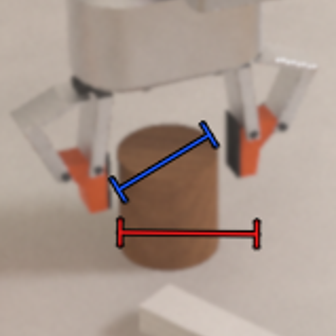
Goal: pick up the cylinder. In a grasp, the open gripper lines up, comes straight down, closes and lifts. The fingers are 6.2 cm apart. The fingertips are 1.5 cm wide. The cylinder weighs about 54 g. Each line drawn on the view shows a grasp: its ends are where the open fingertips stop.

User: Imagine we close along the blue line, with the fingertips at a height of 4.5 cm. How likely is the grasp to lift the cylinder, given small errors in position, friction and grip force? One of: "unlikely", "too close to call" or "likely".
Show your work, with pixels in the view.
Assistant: Open fingertips: (118, 189) and (209, 134)
Way in: clear.
The fingers overlap it by 0.6 cm from their tips.
Width at the pads: 4.6 cm
Once gripped, the pads press on it head-on.
Weight: about 54 g
Center of mass: (168, 197), 0.1 cm horizontally from the middle of where it's gripped
The pads can hold that.
Answer: likely
